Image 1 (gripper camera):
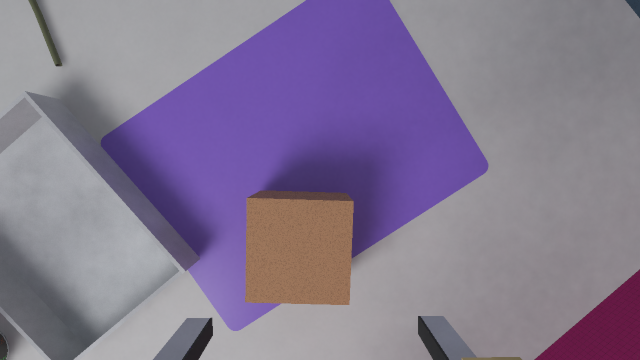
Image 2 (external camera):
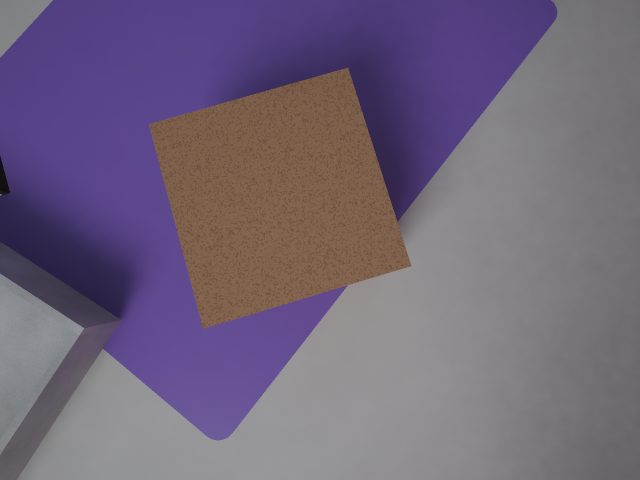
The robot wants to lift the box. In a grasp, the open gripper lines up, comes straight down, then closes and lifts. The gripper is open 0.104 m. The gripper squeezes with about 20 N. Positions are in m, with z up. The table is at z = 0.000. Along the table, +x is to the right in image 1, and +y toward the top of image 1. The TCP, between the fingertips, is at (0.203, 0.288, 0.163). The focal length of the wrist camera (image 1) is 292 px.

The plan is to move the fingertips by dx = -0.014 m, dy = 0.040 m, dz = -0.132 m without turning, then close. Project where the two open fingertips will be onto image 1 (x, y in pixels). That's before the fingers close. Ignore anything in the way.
(246, 206) and (356, 206)

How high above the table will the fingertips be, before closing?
0.031 m

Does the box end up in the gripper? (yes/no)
yes
